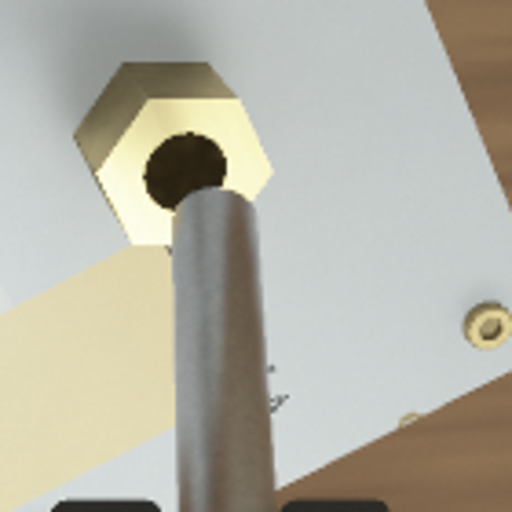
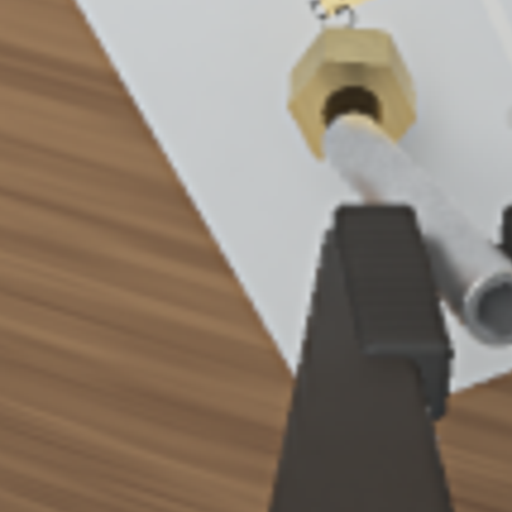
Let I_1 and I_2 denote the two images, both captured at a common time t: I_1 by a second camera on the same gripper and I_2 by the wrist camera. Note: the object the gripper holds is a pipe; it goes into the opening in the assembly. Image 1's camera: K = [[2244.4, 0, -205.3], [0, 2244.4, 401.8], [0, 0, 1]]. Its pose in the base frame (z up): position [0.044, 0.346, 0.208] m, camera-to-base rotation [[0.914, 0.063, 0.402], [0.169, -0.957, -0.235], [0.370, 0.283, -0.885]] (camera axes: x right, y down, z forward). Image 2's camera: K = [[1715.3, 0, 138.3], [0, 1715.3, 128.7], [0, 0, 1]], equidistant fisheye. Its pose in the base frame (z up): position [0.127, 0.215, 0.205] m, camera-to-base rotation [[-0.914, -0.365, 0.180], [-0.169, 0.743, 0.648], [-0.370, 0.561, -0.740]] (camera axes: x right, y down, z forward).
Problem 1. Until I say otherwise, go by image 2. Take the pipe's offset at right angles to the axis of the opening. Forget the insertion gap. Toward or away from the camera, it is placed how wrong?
Too much toward the camera
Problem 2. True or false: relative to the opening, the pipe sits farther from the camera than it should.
False
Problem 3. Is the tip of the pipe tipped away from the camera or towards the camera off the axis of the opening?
away
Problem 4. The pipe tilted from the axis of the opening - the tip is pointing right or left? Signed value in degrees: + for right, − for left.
-13.5
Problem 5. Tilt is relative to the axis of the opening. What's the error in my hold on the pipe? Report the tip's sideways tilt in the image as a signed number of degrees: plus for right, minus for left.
-13.5°
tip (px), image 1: (214,222)
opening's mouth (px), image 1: (185,172)
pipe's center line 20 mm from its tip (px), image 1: (222,394)
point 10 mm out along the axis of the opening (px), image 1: (220,221)
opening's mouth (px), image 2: (352,113)
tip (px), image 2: (352,143)
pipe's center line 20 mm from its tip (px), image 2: (403,200)
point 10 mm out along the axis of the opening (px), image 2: (352,159)
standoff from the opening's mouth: 8 mm
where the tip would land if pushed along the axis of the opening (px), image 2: (351,106)
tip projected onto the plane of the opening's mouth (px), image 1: (186,182)
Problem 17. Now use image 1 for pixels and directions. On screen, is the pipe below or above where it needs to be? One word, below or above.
below
